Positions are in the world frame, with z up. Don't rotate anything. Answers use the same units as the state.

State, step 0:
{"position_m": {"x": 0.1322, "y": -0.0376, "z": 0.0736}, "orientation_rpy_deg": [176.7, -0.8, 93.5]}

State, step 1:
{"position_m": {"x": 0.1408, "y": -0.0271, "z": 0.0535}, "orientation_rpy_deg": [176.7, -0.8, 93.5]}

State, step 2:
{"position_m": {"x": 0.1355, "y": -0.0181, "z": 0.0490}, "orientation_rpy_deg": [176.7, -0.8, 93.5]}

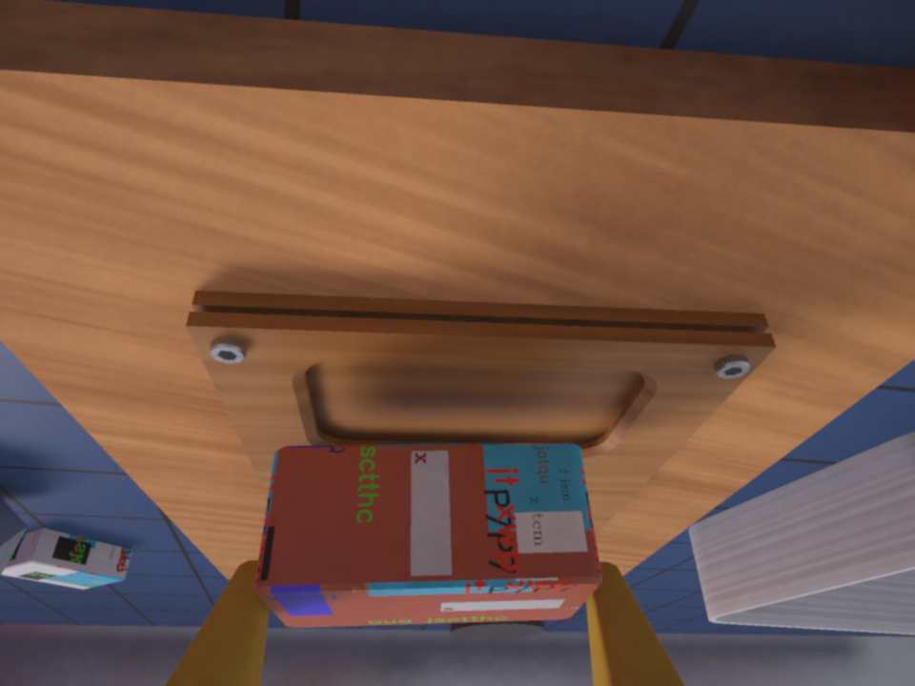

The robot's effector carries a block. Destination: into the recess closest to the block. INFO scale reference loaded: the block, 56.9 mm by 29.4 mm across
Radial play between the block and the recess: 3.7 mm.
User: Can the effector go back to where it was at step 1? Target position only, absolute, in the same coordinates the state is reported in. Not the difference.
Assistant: {"x": 0.1408, "y": -0.0271, "z": 0.0535}

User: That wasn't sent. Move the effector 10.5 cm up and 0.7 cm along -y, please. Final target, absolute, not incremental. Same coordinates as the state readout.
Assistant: {"x": 0.1355, "y": -0.0251, "z": 0.1540}

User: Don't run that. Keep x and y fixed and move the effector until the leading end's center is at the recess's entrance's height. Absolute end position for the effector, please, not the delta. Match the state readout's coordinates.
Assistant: {"x": 0.1355, "y": -0.0181, "z": 0.0394}
